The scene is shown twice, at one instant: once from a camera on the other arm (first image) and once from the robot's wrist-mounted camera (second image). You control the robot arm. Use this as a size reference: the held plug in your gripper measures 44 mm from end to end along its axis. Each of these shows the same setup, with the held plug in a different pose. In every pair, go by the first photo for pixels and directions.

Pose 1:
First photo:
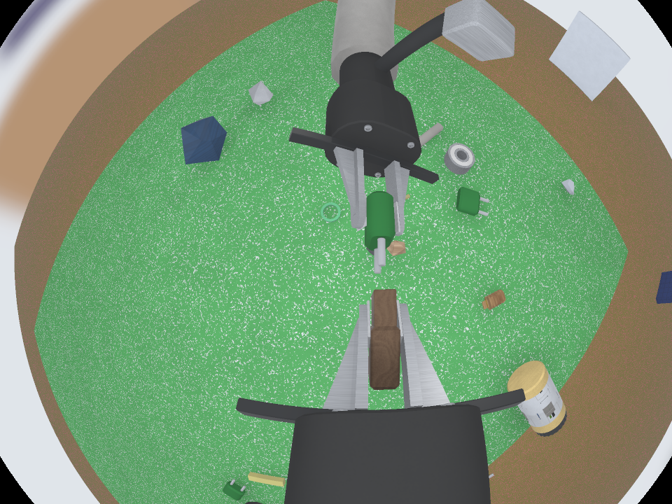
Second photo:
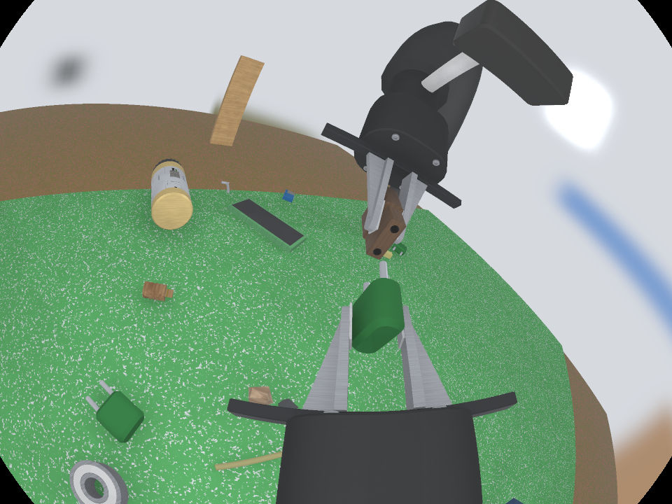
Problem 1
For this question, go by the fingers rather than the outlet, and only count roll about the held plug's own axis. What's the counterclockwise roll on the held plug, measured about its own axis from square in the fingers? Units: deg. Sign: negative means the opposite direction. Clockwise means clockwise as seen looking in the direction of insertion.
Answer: -26
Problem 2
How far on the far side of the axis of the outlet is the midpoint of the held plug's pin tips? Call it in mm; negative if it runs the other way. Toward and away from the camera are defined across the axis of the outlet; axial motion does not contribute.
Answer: 14.4
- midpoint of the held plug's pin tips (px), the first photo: [379, 269]
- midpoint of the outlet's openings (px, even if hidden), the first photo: [382, 292]

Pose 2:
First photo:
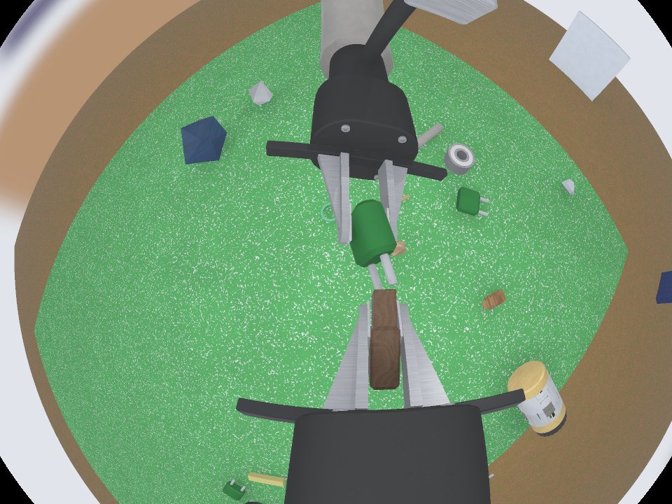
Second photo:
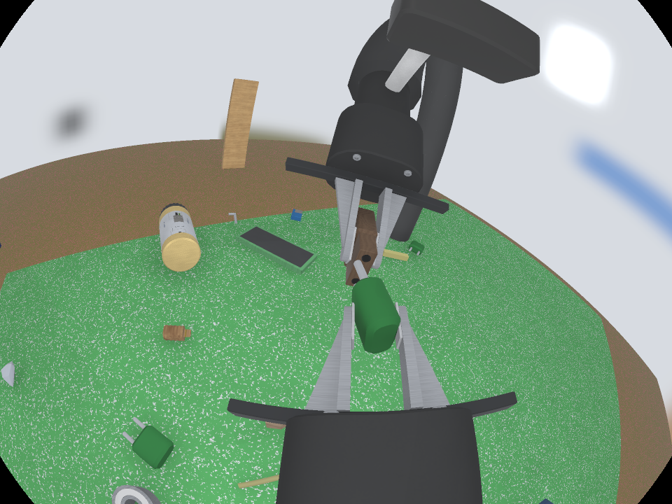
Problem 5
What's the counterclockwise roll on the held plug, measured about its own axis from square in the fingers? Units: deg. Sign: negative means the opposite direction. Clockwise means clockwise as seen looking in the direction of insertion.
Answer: 0
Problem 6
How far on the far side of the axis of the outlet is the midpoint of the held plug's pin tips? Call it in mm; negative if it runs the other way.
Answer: 1.5
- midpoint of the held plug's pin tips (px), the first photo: [386, 288]
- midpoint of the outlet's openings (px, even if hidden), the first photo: [382, 292]

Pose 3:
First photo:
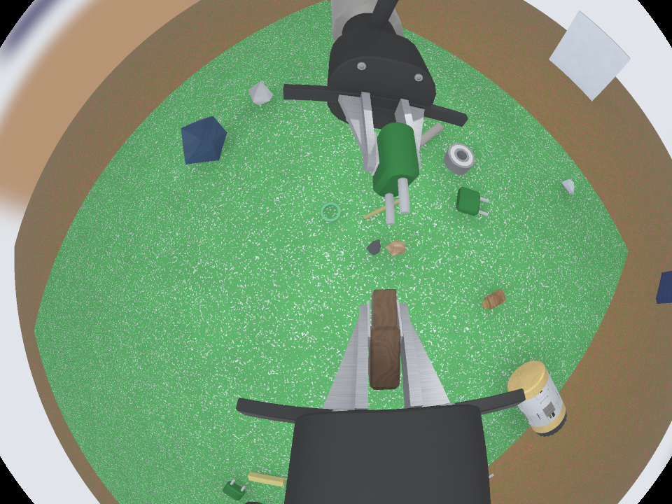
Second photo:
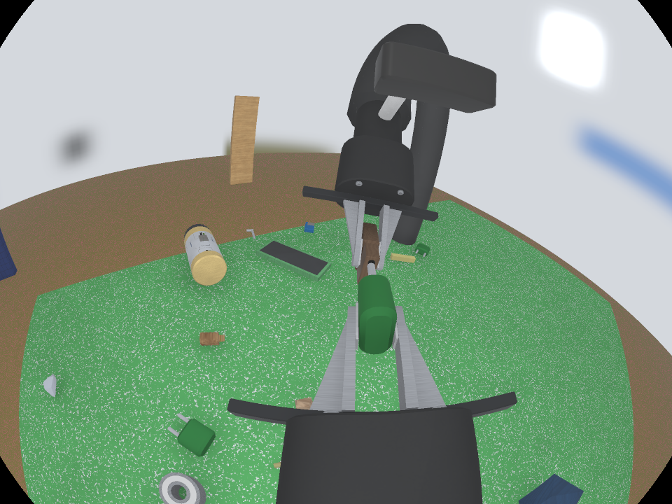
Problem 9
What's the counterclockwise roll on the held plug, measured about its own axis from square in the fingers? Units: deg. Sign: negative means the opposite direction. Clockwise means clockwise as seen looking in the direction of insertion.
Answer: 0
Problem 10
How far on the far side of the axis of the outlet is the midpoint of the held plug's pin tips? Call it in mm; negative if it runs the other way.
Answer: -21.1
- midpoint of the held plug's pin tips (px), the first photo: [397, 218]
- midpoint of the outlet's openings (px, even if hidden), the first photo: [382, 292]

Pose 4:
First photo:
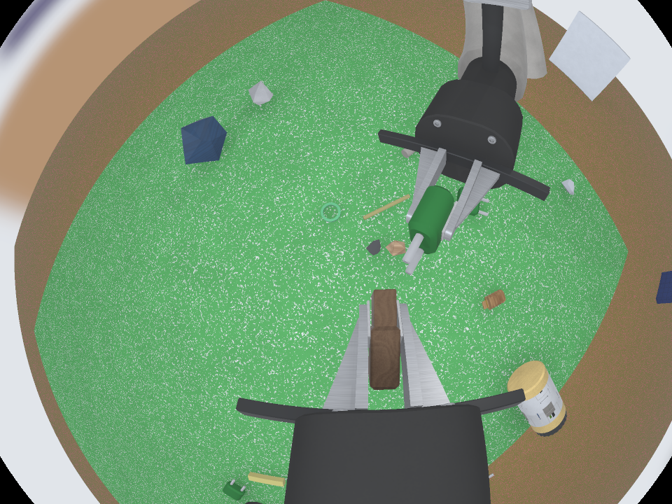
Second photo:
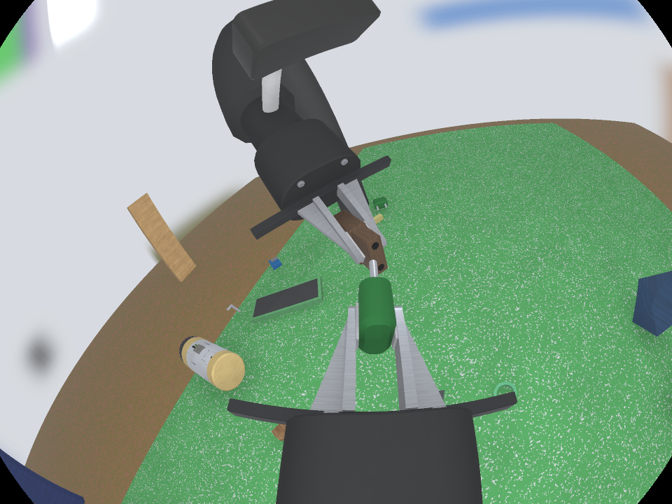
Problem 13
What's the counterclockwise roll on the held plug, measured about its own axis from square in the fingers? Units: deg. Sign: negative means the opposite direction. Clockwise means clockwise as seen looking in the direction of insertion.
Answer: 0
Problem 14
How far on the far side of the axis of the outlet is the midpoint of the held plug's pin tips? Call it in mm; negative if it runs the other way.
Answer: -1.3
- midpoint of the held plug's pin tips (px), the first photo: [407, 268]
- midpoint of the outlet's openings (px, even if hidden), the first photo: [382, 292]
